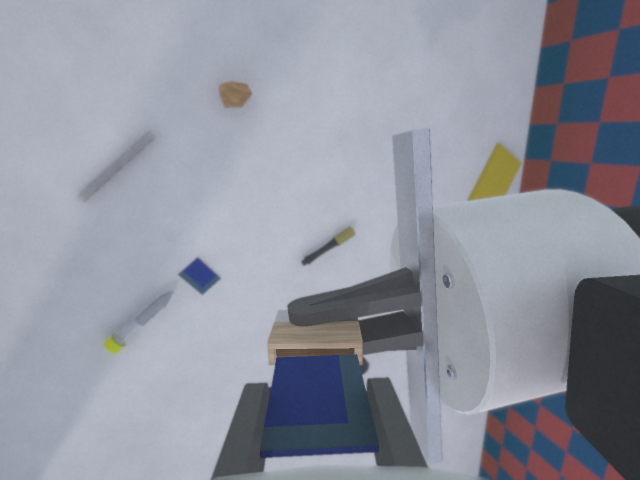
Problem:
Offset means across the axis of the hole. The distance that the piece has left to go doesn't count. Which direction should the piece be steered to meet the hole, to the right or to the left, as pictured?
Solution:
It should be steered to the left.
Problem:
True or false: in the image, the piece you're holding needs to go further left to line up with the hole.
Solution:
True
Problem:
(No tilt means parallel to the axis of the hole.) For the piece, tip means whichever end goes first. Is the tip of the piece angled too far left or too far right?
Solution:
Too far left
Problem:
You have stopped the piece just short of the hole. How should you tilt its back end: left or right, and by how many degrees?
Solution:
Left, 3°
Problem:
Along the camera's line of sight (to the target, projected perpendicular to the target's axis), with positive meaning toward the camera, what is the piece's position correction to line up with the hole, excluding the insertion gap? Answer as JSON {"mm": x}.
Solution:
{"mm": -1.9}
